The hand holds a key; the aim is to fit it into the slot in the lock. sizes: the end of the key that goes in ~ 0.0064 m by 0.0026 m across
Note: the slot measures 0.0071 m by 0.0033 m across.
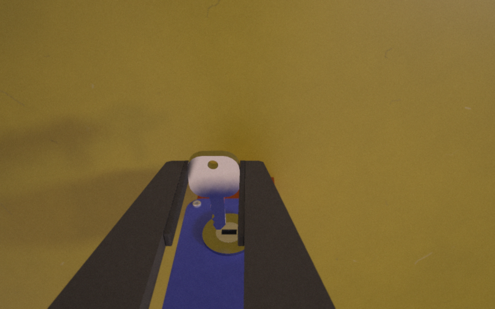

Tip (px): (218, 227)
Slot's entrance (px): (229, 232)
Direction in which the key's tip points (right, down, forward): [0.01, 0.84, 0.55]
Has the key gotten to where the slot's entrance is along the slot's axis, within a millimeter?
No
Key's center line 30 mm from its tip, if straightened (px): (214, 172)
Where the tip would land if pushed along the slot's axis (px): (219, 241)
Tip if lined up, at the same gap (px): (228, 218)
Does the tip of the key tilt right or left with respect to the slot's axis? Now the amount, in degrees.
Right, 0.5°
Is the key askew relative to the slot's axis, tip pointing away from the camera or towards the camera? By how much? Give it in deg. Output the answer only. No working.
0.0°
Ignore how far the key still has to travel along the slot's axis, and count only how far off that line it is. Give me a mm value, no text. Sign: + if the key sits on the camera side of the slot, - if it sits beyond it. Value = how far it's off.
5
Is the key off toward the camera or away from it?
toward
